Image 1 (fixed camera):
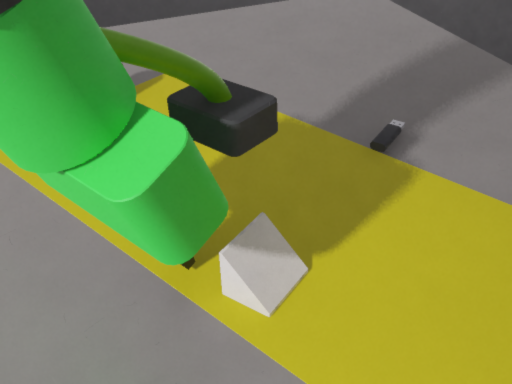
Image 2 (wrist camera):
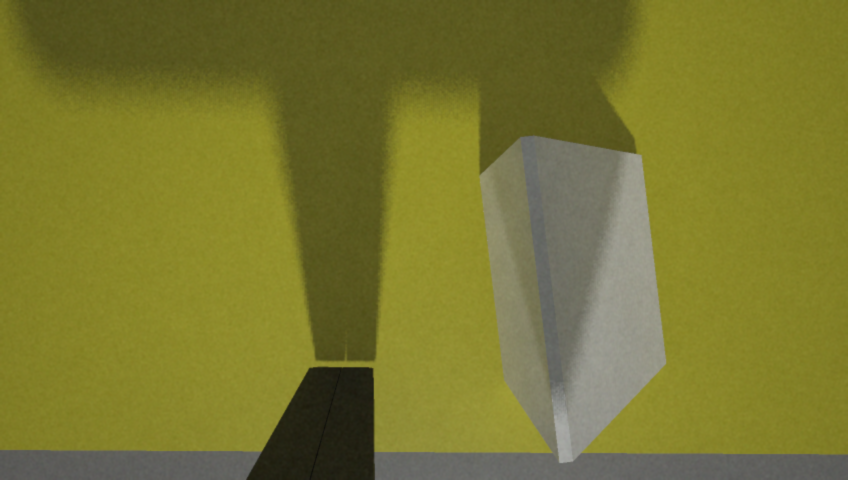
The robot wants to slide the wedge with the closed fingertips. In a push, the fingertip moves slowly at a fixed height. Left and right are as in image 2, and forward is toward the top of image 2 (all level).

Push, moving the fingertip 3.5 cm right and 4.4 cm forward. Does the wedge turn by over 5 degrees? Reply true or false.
true
